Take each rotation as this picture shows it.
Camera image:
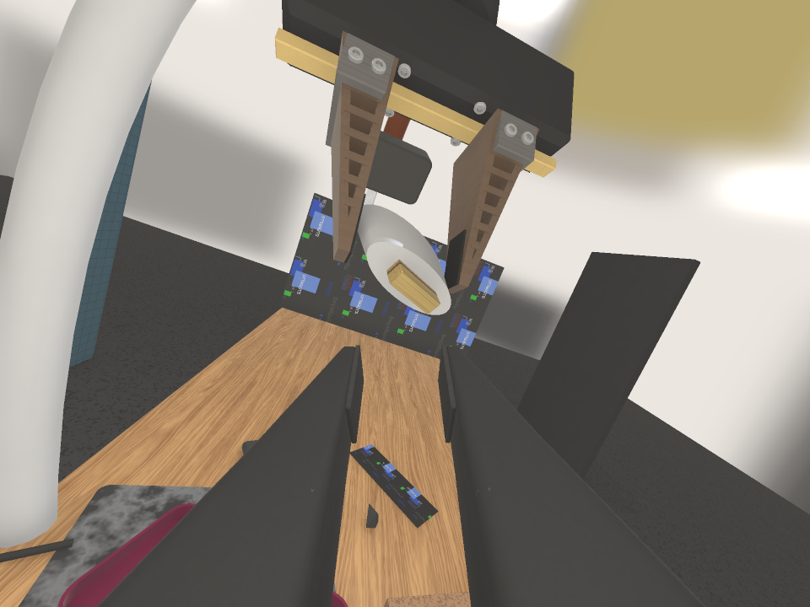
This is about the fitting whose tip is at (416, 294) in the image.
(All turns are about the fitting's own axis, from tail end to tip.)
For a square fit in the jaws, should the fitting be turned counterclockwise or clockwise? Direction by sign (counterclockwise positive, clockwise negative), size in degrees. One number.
26
